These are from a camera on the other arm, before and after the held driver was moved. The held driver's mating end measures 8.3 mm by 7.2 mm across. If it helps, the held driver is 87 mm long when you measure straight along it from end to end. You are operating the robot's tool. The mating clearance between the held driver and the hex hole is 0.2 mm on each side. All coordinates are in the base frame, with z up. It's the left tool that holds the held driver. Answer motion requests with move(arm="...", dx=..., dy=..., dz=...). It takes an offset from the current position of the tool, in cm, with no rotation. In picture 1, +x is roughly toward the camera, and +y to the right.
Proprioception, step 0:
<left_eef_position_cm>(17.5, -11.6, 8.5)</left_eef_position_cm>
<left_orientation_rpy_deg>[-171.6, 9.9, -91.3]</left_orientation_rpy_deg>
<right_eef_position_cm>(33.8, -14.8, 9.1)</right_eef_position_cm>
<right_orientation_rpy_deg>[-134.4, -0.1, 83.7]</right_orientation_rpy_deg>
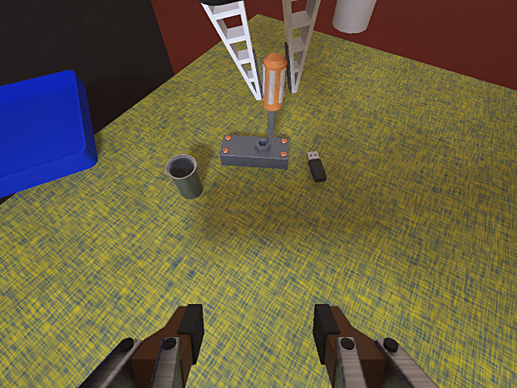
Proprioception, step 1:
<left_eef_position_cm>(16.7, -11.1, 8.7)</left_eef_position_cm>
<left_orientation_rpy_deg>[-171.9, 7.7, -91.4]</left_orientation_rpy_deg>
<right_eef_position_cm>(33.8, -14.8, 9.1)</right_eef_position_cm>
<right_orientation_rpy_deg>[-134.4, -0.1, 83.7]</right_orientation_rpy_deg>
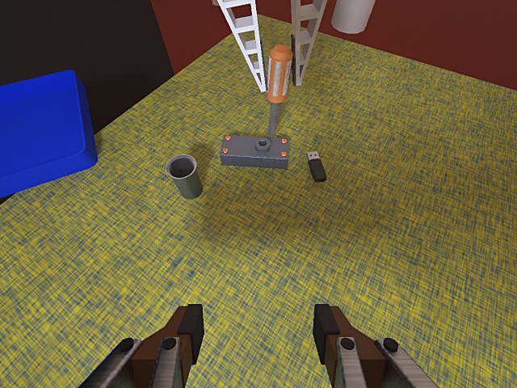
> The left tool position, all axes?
(16.7, -11.1, 8.7)
